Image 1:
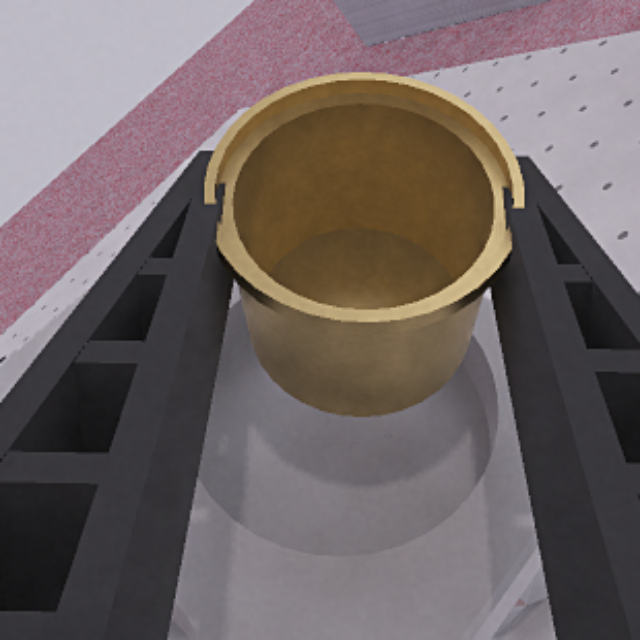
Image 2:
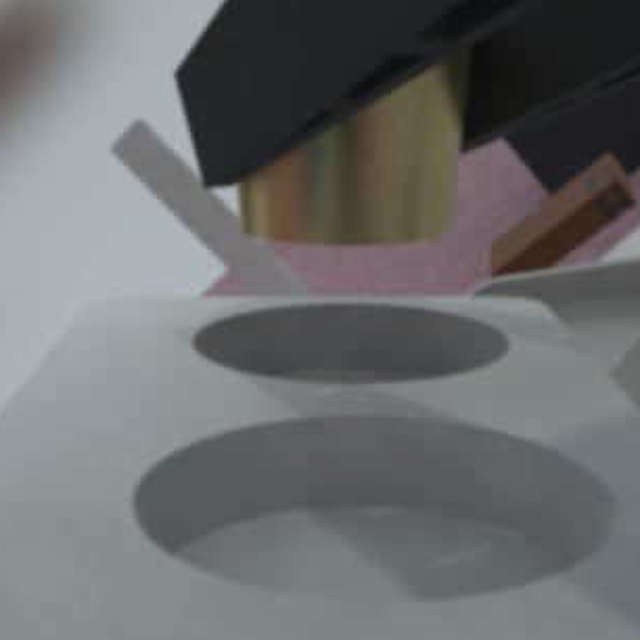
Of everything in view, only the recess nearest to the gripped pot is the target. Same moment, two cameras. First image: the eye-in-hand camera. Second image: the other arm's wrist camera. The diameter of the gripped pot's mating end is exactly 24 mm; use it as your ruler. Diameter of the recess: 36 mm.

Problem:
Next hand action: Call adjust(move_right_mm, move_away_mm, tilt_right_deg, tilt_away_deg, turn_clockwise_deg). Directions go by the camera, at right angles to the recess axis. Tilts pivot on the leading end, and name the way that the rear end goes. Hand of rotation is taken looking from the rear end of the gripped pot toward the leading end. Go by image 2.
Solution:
adjust(0.7, -4.1, 0, 0, 0)
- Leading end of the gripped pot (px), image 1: (359, 315)
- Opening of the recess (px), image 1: (339, 398)
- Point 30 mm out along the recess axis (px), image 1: (340, 242)
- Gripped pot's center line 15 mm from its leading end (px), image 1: (362, 231)
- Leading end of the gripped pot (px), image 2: (345, 227)
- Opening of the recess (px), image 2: (350, 338)
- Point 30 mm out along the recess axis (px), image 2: (354, 58)
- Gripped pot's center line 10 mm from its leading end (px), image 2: (346, 136)
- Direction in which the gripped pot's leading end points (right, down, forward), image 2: [0.00, 0.94, 0.35]
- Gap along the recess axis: 12 mm
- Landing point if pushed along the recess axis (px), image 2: (344, 329)
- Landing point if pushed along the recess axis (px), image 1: (358, 370)
